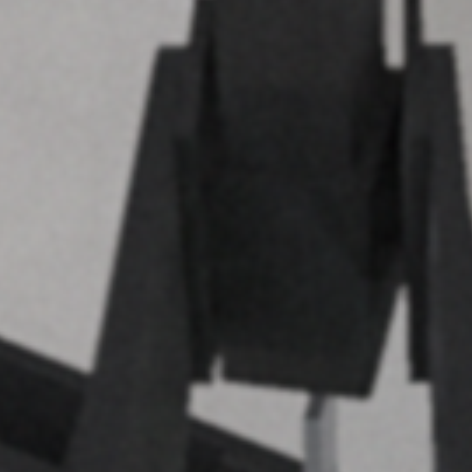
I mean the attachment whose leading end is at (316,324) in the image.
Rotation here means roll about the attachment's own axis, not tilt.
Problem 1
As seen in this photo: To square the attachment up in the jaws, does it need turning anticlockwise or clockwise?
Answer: Anticlockwise
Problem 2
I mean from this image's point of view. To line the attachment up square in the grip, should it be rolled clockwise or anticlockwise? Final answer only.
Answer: Anticlockwise
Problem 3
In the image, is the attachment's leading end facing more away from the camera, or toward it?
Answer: Away
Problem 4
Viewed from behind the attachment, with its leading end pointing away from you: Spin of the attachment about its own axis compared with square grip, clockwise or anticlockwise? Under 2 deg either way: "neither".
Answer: Clockwise
